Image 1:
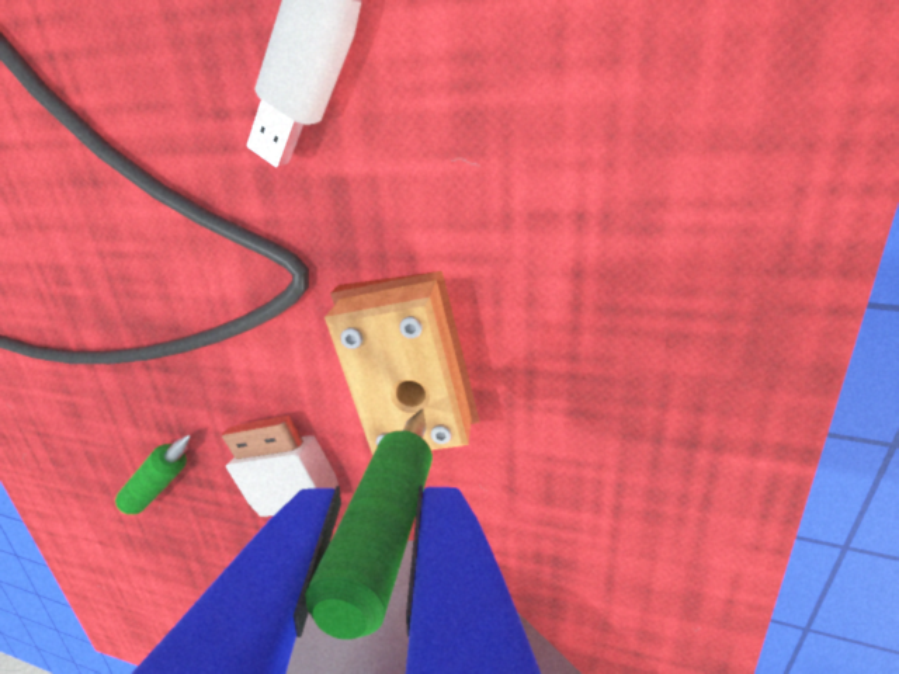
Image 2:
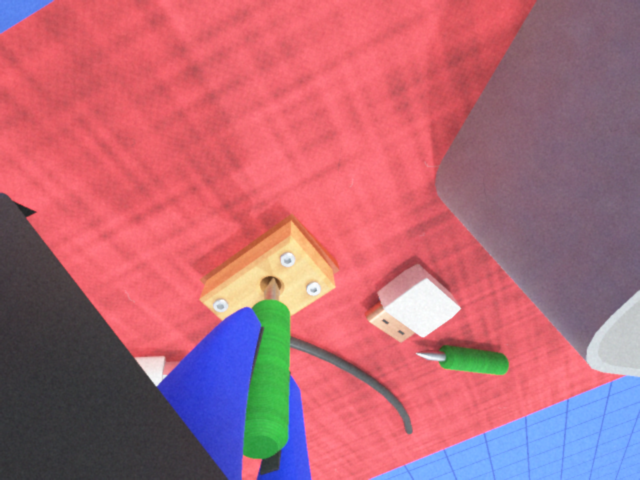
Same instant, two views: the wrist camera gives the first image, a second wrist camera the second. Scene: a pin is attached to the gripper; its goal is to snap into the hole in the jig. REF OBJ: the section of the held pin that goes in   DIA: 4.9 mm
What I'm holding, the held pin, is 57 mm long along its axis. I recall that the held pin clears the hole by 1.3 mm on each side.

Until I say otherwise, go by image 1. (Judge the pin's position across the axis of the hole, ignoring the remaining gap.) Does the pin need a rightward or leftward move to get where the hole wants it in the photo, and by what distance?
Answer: Leftward, 3.8 mm
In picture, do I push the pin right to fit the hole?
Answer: No
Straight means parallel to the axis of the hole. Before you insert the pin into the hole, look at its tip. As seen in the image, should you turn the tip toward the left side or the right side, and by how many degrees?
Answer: The left side, 4 degrees
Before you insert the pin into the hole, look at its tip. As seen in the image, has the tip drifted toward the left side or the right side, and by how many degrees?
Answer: The right side, 4 degrees
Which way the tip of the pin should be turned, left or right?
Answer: It should be turned to the left.
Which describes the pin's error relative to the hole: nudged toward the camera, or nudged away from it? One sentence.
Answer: It's nudged away from the camera.
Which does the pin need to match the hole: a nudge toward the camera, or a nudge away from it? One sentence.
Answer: It needs a nudge toward the camera.
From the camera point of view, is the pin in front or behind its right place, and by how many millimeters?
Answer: Behind, 1.8 mm
